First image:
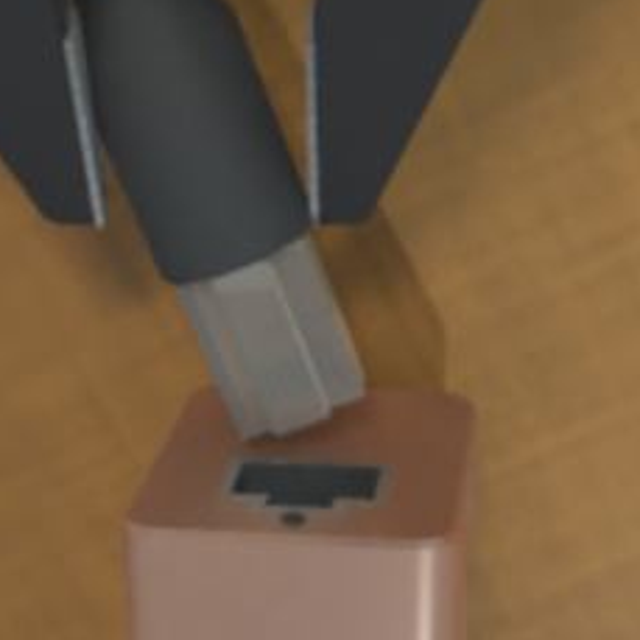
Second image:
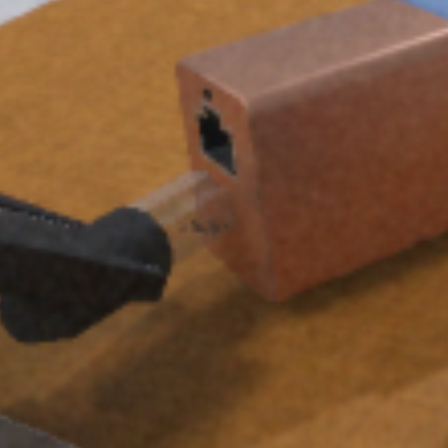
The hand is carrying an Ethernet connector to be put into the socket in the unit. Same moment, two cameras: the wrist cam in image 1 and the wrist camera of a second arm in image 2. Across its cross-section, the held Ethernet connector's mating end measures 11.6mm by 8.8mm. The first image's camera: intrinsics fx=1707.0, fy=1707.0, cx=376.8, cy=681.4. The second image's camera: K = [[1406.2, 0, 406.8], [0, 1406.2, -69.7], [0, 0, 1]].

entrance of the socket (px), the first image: (307,480)
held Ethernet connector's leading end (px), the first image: (304,408)
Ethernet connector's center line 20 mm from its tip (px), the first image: (217,196)
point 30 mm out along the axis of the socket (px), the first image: (302,121)
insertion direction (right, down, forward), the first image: [-0.01, 0.87, 0.49]
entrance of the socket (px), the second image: (216,143)
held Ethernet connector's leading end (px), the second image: (209,202)
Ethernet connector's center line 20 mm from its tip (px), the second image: (117,257)
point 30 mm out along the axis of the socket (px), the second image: (38,204)
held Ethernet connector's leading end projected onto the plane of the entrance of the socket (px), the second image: (227,195)
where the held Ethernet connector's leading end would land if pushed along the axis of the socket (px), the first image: (305,442)
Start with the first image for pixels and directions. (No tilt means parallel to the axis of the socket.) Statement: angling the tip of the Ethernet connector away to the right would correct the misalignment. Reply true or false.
false
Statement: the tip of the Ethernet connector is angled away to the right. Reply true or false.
true
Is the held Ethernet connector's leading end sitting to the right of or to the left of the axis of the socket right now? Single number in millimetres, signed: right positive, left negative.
-0.1
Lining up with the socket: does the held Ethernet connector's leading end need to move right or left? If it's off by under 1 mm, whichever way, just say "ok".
ok
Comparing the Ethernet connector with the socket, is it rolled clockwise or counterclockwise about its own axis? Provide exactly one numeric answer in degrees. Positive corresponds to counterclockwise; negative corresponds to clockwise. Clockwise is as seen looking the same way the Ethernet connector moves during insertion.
6
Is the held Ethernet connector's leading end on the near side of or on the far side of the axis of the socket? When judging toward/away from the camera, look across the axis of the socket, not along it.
far side
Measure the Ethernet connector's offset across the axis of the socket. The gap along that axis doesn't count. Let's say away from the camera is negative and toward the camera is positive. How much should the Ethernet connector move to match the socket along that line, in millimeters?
+9.0 mm
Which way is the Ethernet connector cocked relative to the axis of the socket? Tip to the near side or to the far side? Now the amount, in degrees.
near side, 2°
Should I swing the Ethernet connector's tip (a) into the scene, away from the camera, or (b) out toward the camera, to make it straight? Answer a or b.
a
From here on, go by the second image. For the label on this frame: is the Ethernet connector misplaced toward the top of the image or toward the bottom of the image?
Bottom
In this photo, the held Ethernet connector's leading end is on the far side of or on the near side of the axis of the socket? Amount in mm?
far side, 2.8 mm
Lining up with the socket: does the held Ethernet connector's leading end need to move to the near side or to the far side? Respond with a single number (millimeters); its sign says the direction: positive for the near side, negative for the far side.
2.8
